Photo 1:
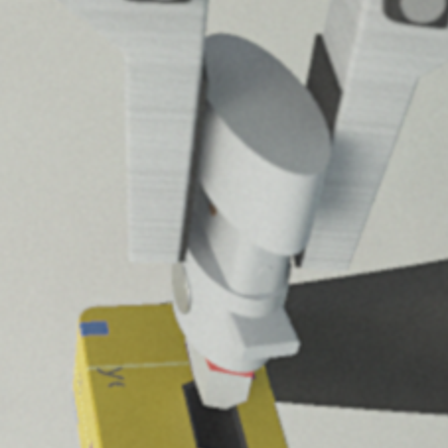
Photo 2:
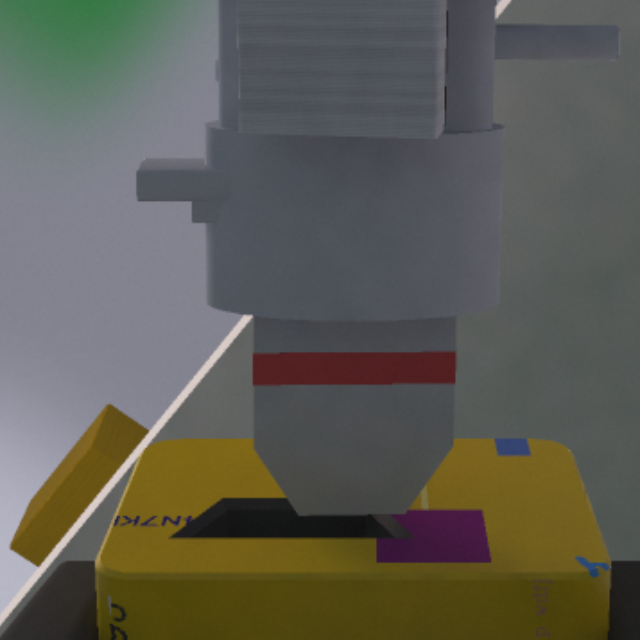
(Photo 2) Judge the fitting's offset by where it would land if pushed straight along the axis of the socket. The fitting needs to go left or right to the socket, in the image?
Left

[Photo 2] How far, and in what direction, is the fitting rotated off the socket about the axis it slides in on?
5 degrees counterclockwise

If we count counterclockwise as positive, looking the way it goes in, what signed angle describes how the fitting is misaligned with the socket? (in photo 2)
5°

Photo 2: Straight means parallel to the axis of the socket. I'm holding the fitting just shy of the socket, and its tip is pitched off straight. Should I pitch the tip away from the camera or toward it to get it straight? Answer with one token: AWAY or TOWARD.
AWAY

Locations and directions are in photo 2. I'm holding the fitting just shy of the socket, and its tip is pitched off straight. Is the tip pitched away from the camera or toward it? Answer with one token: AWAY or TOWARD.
TOWARD

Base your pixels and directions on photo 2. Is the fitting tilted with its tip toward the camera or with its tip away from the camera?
It's tilted 2° with its tip toward the camera.
